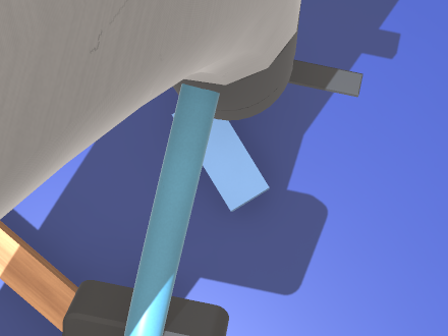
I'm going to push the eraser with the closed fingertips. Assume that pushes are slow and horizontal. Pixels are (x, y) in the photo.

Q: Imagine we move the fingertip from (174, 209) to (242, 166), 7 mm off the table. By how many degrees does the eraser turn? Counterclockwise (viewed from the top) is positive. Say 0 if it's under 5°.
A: 44
